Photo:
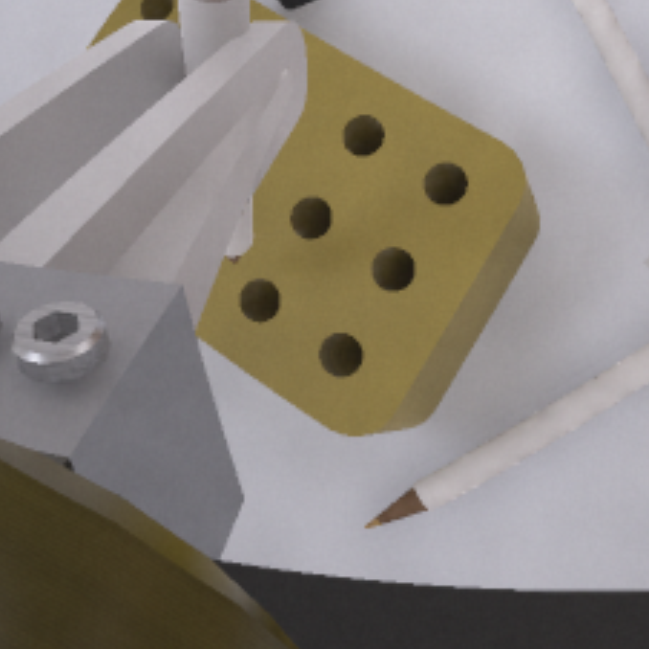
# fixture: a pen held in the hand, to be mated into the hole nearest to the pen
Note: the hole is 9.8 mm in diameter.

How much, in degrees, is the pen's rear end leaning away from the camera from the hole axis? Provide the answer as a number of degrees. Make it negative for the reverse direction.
-16
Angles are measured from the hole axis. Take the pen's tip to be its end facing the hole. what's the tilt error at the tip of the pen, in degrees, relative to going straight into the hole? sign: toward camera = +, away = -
-16°
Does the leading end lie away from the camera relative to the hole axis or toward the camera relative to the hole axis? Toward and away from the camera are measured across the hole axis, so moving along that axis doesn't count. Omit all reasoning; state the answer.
Away
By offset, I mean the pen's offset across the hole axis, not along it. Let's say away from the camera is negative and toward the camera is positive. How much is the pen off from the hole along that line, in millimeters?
-4.2 mm
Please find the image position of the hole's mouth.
(259,300)
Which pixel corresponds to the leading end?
(234,262)
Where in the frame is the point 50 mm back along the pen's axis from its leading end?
(225,170)
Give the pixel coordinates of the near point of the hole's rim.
(279,307)
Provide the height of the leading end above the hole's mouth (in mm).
10.1 mm
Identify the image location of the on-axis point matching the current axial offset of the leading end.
(243,295)
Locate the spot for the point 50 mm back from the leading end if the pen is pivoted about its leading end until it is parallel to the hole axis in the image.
(124,214)
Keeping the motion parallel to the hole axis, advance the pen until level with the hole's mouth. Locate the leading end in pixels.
(251,269)
